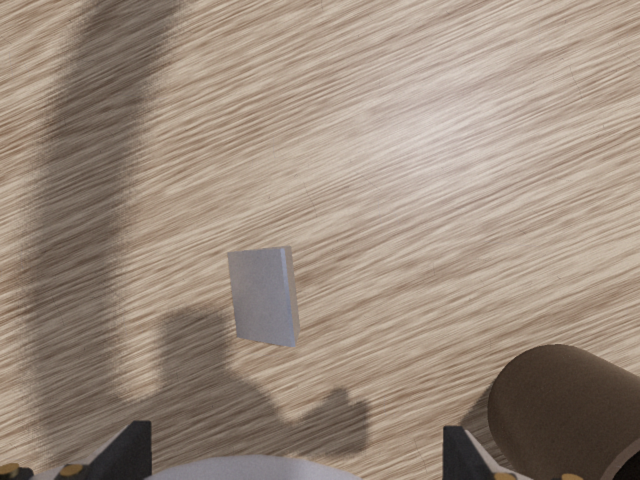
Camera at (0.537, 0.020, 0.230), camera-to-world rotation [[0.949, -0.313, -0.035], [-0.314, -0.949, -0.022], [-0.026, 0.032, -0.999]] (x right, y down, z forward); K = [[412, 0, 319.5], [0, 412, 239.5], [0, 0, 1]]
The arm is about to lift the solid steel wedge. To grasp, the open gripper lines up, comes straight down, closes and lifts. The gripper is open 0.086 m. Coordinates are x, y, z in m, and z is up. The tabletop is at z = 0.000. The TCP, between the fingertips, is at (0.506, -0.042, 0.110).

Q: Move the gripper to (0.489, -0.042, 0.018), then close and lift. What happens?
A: The fingers miss it, and close on air.

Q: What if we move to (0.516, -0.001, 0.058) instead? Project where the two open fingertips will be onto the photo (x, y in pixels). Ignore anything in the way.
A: (195, 288) and (400, 290)

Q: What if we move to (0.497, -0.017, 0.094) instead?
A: (124, 368) and (379, 371)

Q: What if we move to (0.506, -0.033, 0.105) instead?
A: (149, 419) and (429, 423)

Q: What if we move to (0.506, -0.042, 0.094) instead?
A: (173, 427) and (428, 432)
